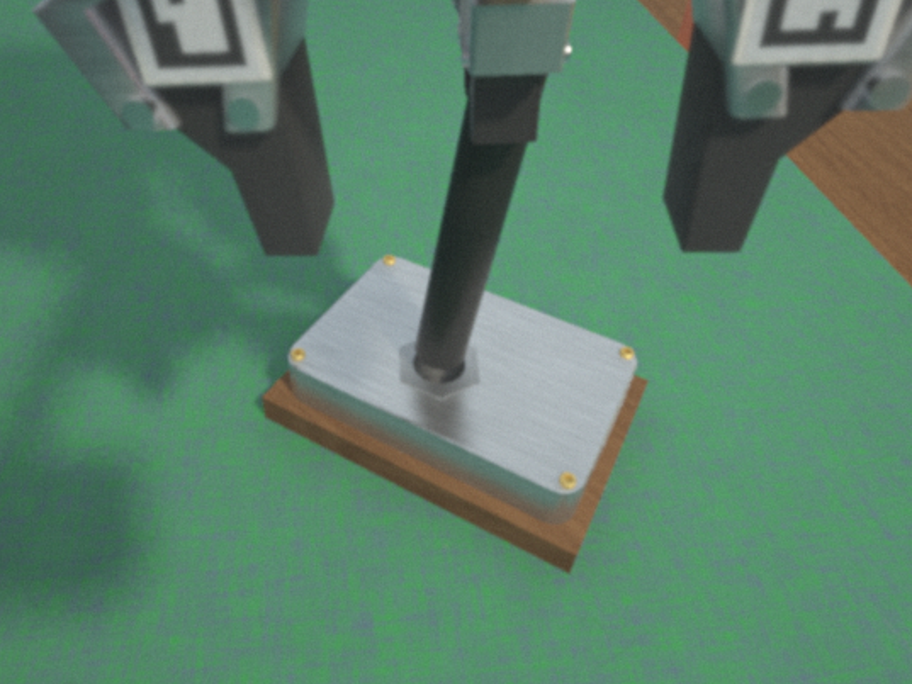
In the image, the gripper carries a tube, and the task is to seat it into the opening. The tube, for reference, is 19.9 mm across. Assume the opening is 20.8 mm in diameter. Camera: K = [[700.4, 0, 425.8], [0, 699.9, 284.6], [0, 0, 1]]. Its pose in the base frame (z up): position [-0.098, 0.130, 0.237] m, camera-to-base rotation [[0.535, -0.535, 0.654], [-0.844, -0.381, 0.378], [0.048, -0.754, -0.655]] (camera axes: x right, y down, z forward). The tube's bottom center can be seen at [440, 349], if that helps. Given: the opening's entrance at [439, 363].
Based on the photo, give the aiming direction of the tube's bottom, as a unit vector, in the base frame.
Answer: [0.00, 0.12, -0.99]

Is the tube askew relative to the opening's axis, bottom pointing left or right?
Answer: left

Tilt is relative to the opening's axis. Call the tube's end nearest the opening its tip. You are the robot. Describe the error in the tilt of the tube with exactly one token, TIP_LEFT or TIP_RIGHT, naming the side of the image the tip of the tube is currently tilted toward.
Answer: TIP_LEFT

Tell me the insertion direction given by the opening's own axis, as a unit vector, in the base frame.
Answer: [0.00, 0.00, -1.00]

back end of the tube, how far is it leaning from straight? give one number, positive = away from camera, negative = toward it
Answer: -3°

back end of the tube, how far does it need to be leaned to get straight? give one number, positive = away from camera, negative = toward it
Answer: +3°

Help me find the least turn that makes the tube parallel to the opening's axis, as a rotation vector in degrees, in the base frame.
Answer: [-7, 0, 0]

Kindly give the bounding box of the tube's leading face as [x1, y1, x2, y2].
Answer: [414, 329, 465, 369]

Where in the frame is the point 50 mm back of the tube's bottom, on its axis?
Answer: [464, 254]

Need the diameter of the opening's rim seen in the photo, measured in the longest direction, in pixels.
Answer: 53 px

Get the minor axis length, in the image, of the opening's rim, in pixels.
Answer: 39 px

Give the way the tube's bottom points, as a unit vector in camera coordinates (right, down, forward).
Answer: [-0.15, 0.70, 0.70]

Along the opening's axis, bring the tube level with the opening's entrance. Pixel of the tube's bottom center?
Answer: [439, 363]

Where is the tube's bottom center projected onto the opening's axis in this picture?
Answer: [440, 349]
